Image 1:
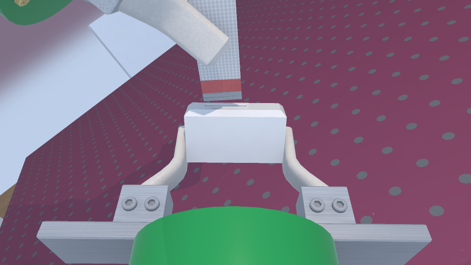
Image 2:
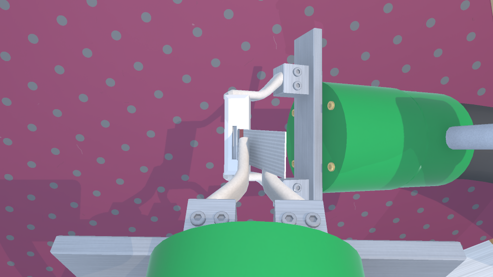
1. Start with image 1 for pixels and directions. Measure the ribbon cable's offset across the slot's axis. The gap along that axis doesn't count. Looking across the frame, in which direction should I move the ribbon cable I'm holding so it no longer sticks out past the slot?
To the right.
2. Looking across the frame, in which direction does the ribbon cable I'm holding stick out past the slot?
To the left.
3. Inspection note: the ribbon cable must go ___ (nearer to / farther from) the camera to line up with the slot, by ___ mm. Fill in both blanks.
Farther from, 2.2 mm
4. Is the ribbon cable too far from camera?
No
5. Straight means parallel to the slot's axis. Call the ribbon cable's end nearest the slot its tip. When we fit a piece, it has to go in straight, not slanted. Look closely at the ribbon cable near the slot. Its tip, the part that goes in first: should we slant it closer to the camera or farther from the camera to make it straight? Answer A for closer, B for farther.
A
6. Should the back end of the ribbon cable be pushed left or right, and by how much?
Right, 5°
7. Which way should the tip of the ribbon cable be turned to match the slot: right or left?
Left
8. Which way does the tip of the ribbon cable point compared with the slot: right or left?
Right
